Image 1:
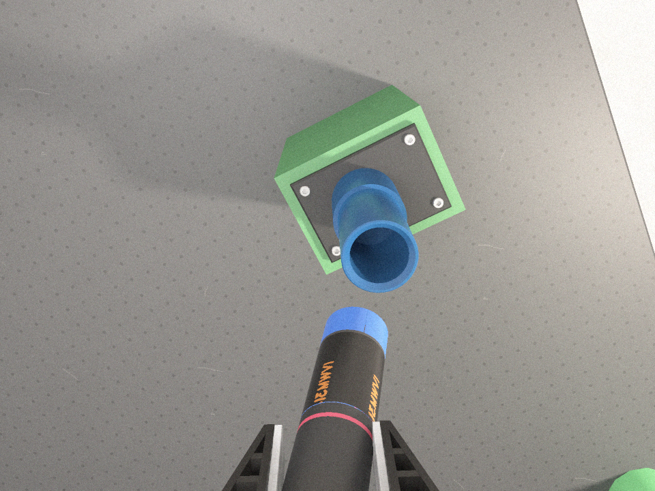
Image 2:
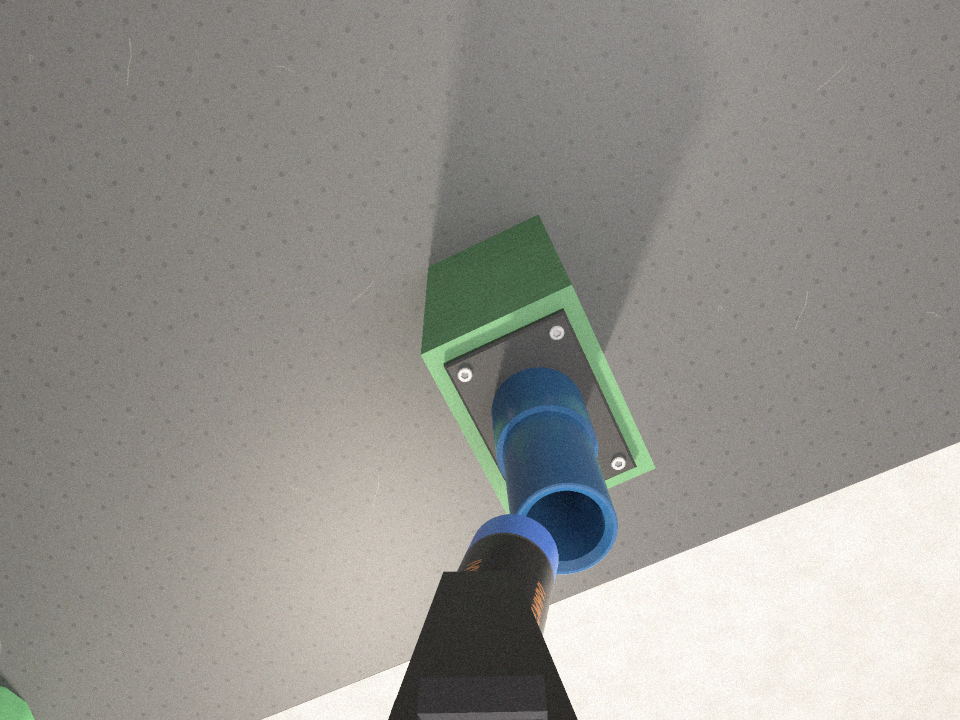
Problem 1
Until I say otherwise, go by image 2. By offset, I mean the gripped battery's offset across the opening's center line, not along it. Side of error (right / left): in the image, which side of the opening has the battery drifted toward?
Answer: Left
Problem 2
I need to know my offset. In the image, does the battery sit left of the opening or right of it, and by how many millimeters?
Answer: Left of it, 13.8 mm
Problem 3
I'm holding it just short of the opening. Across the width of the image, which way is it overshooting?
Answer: To the left.
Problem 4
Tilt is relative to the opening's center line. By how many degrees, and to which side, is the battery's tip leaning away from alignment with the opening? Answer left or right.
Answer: 10 degrees, right
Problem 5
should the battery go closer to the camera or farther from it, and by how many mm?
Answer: farther from the camera, 12.7 mm
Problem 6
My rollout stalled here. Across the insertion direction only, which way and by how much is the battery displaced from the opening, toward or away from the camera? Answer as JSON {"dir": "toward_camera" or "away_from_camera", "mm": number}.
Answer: {"dir": "toward_camera", "mm": 12.7}
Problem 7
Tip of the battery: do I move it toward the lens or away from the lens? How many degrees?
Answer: Toward the lens, 12°
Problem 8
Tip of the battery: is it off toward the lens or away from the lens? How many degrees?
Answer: Away from the lens, 12°
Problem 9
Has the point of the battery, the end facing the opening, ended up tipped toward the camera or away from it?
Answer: Away from it
